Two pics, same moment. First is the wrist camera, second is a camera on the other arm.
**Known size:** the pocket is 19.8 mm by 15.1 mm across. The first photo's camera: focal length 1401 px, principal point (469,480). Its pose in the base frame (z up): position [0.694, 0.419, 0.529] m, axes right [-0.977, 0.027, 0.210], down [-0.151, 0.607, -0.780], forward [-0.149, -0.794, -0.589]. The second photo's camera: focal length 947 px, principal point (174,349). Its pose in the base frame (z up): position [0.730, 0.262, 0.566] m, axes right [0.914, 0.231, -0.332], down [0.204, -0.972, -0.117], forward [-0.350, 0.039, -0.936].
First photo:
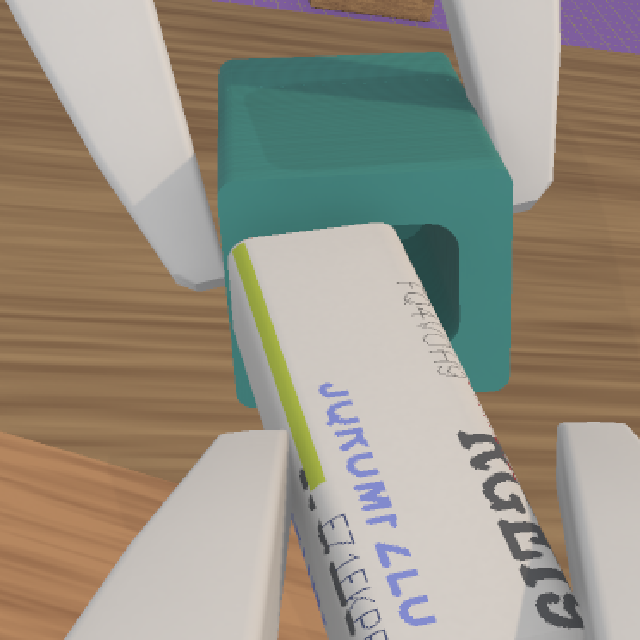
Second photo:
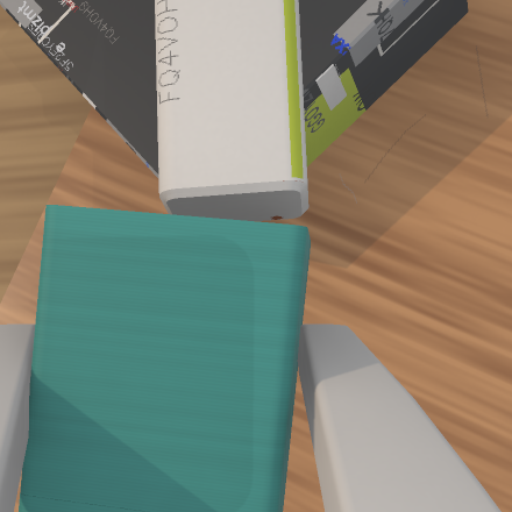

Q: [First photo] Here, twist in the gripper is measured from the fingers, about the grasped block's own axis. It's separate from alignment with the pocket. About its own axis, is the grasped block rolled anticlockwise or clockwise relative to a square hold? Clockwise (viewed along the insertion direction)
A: Clockwise

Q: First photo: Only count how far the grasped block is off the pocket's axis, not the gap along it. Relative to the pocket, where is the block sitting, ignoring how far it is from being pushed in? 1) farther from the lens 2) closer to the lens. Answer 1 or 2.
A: 2

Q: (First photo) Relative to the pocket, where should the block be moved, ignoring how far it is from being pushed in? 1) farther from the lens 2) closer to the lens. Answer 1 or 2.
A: 1

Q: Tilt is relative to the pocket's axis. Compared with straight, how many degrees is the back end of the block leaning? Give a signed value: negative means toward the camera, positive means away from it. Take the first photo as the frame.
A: +12°

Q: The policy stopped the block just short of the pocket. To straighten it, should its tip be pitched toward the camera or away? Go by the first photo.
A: Its tip should be pitched away from the camera.

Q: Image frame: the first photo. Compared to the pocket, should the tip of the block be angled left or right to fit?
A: Right.

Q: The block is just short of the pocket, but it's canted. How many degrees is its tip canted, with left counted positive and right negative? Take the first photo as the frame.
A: +7°
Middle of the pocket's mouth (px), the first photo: (371,292)
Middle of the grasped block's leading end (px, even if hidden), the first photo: (313,280)
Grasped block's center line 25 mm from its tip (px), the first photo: (370,424)
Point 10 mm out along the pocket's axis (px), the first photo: (379,330)
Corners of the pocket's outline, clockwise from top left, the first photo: (276,232), (459,222), (459,348), (285,359)
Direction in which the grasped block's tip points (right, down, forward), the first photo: [-0.29, -0.65, 0.70]
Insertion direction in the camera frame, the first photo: [-0.15, -0.51, 0.85]
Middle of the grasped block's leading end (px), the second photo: (236,208)
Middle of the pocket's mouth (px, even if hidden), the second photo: (188,225)
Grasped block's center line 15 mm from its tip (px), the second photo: (231,97)
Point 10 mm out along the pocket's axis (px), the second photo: (195,148)
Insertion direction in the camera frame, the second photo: [-0.10, 0.99, 0.05]
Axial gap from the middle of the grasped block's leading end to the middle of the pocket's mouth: 2.3 mm
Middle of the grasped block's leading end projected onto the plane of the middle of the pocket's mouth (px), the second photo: (234,227)
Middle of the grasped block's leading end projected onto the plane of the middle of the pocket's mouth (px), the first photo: (312,271)

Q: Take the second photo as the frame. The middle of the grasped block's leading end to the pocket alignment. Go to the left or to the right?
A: Left

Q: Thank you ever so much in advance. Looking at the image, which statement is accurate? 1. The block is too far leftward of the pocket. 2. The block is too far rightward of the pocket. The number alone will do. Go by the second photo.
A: 2

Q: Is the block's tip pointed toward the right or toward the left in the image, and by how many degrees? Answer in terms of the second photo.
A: Toward the right, 7°

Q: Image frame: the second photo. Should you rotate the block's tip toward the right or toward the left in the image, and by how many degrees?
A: Toward the left, 7°
